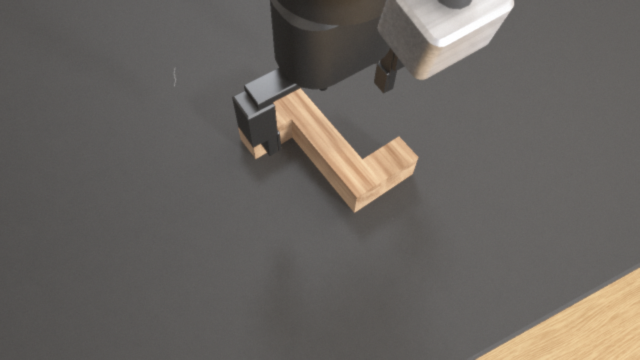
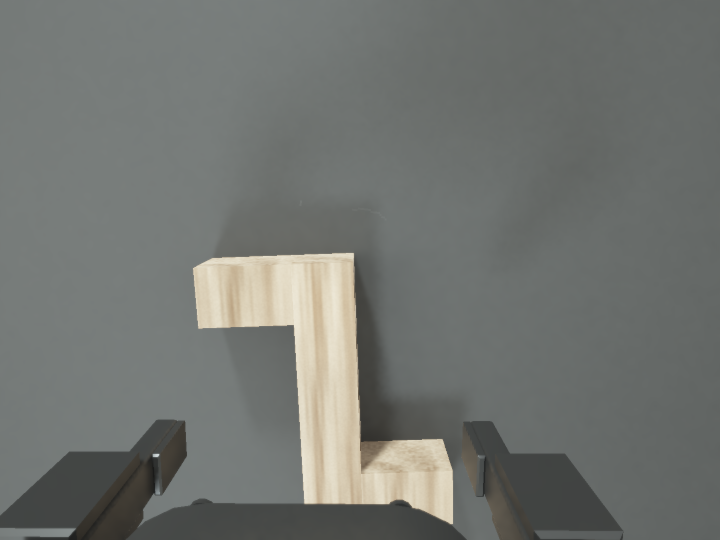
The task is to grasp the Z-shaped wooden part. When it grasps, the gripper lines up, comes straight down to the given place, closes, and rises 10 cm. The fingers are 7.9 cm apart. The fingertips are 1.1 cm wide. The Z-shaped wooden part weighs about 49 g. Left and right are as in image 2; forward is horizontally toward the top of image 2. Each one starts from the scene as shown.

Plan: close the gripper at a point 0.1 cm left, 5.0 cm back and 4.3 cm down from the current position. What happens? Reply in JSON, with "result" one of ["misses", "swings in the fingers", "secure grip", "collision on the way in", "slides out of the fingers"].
{"result": "collision on the way in"}

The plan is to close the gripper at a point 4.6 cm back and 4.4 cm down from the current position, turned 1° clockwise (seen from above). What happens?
A finger hits the Z-shaped wooden part on the way in.

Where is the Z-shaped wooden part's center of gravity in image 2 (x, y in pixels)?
[330, 388]

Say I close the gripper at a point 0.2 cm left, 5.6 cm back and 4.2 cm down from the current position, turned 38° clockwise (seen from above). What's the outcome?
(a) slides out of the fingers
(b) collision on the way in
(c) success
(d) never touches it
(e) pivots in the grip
a

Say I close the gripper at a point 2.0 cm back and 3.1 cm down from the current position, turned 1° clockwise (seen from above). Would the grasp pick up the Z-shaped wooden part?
No

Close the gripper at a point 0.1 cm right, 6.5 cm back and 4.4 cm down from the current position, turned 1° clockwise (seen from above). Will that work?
No

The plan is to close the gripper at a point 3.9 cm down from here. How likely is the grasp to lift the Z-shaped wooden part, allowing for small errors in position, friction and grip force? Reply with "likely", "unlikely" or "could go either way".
likely

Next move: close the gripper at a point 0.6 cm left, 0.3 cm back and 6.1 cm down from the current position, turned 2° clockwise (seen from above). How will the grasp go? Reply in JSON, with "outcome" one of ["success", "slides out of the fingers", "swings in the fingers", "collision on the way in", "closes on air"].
{"outcome": "collision on the way in"}
